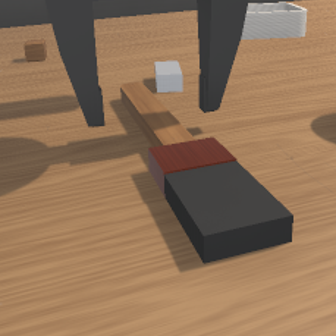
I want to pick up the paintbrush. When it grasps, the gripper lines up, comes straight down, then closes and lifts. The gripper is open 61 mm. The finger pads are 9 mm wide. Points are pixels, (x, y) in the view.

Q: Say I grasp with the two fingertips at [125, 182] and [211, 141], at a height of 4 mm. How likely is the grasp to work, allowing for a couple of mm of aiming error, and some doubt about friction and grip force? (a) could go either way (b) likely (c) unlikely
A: b
